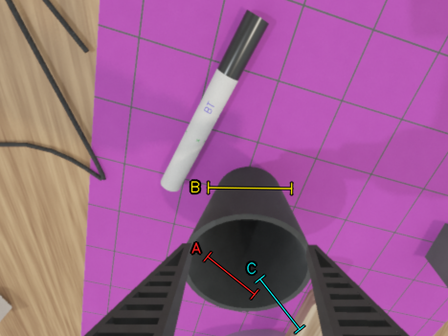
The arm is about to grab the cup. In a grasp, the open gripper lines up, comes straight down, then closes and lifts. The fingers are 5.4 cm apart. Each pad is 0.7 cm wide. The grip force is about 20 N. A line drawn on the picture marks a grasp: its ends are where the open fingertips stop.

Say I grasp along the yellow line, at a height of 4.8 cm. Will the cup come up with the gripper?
No
